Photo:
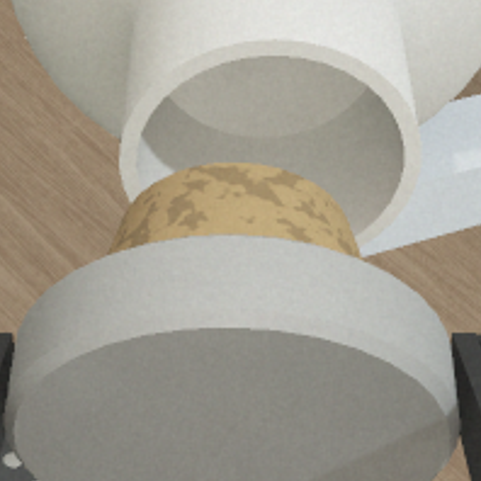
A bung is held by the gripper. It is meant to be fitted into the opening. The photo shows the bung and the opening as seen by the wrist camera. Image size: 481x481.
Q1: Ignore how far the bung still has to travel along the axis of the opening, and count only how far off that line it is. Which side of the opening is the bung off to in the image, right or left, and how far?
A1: Left, 3.9 mm
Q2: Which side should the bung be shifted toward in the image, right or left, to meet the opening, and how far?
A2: Right, 3.9 mm
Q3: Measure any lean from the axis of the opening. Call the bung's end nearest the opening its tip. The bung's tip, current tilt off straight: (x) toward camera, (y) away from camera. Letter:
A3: x
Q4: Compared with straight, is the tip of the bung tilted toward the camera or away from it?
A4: The tip is tilted 5.5° toward the camera.
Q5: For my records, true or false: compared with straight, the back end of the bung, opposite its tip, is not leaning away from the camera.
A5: False
